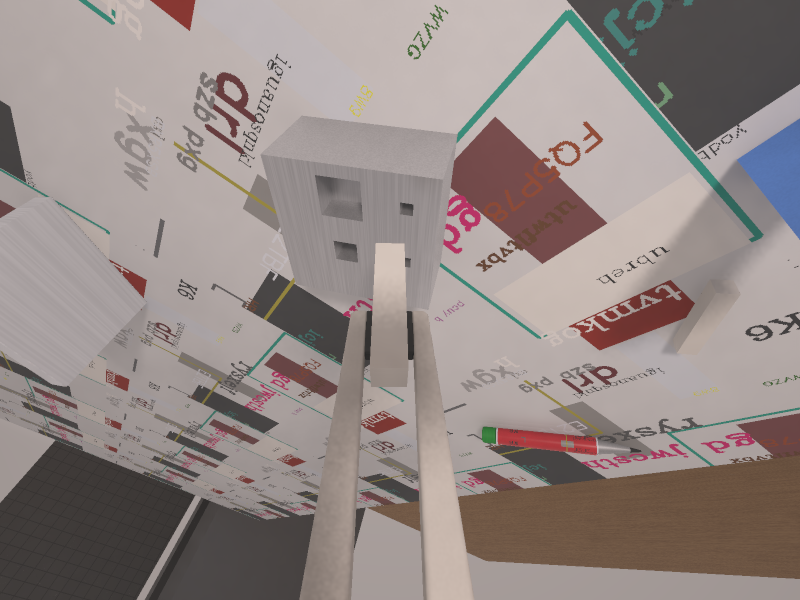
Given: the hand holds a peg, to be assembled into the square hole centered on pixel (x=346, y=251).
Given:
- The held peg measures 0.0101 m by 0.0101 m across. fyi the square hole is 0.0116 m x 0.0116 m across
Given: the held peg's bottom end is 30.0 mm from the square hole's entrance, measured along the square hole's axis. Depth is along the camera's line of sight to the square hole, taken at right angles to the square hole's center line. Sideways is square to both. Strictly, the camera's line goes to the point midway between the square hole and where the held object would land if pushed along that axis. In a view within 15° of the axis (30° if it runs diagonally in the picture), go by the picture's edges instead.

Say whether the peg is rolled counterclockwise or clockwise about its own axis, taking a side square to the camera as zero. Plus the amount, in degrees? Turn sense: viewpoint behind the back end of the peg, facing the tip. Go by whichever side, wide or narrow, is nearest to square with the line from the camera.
0°

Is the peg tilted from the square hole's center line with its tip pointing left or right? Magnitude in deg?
Left, 14°

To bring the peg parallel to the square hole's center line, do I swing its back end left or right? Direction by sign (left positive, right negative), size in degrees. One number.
+14

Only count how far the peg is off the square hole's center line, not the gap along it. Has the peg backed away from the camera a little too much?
No

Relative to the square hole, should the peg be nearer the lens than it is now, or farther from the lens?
Farther

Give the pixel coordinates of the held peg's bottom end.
[390, 254]

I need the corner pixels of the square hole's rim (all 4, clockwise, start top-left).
[333, 240], [356, 244], [358, 262], [336, 258]

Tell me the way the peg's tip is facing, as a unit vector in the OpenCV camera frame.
[-0.01, -0.75, 0.67]

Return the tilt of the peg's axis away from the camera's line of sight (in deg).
41°

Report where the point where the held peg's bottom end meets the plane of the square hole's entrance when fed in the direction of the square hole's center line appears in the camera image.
[408, 208]

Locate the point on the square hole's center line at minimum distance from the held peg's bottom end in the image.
[323, 295]

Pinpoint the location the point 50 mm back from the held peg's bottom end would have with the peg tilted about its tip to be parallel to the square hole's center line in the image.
[343, 369]
